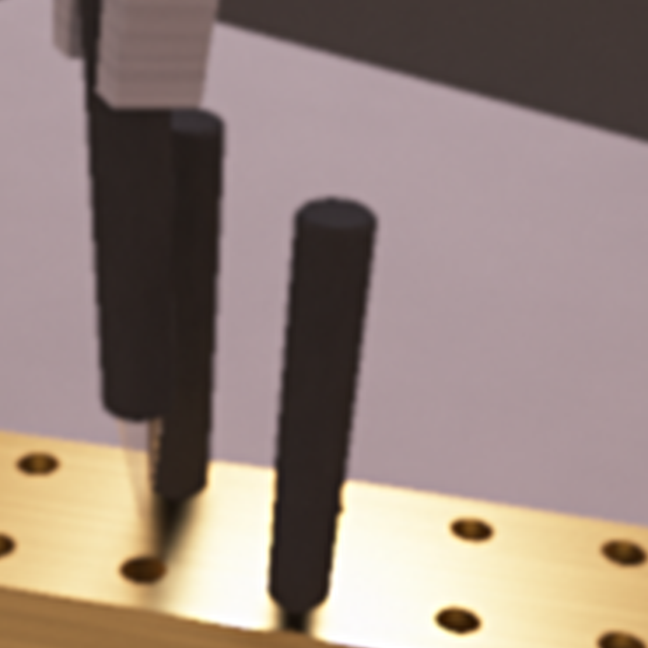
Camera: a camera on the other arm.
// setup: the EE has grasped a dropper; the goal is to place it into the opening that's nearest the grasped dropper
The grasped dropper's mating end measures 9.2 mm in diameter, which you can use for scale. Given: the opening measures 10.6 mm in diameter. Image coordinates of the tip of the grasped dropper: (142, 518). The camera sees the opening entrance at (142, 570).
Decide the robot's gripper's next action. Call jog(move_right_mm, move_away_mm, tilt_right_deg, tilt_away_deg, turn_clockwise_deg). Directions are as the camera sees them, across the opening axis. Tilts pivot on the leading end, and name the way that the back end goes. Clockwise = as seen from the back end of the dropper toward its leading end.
jog(0.2, -0.5, 2, -1, 0)
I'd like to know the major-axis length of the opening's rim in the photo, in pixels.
50 px
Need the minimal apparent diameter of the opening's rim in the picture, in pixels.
30 px
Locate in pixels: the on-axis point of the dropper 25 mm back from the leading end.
(138, 407)
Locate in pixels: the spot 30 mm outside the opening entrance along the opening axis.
(143, 443)
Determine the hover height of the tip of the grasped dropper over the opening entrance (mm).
12 mm
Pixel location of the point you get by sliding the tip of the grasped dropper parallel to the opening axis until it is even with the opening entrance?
(141, 568)
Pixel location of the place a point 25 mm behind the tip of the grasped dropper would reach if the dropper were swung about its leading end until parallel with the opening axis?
(142, 408)
